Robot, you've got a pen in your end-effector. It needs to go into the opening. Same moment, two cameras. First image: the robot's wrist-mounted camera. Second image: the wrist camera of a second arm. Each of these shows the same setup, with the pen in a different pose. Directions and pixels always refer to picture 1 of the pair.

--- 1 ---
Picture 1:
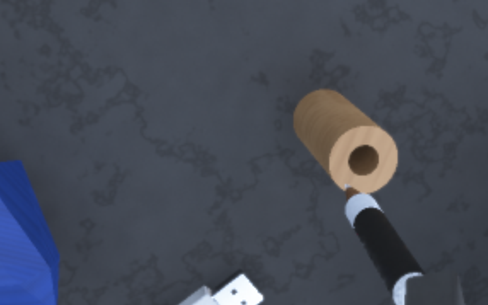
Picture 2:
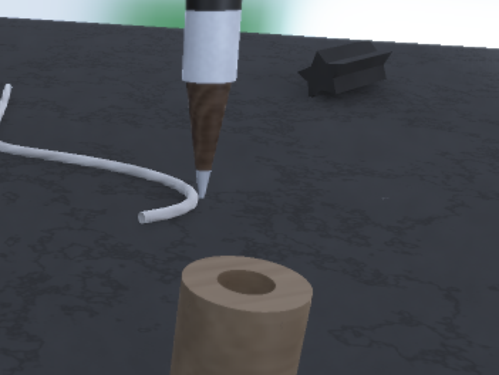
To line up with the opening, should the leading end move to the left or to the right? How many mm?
right, 8.4 mm
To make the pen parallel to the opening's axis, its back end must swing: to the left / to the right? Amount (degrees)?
right, 5°
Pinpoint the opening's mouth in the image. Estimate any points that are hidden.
(363, 160)
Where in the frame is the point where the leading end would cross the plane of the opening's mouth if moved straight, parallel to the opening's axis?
(334, 170)
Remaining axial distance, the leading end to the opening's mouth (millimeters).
12.0 mm

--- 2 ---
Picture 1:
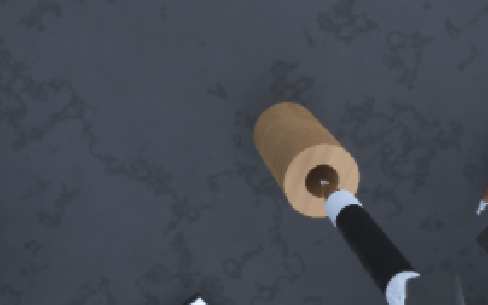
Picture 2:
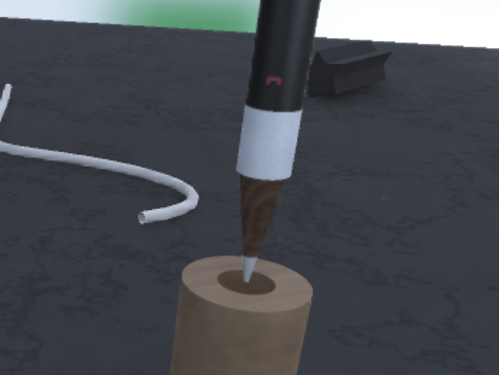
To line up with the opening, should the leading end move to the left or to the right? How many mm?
0.0 mm
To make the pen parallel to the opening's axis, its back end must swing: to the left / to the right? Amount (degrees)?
0°
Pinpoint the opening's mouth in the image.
(322, 181)
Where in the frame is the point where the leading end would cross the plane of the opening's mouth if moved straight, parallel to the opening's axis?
(322, 181)
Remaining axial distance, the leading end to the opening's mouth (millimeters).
0.2 mm

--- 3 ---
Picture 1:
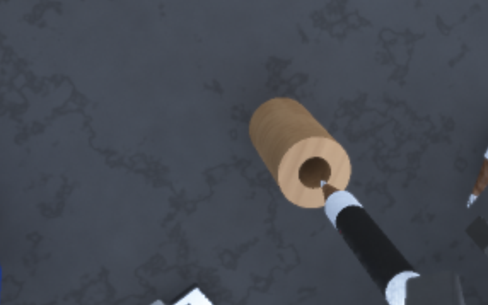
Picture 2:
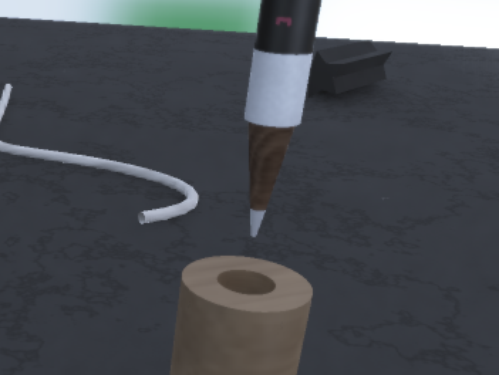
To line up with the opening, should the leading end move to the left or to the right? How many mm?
0.0 mm
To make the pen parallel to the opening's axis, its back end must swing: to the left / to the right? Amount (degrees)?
0°
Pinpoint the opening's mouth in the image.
(314, 172)
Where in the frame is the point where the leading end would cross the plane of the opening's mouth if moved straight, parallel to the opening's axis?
(314, 172)
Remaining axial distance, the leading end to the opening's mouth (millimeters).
7.7 mm
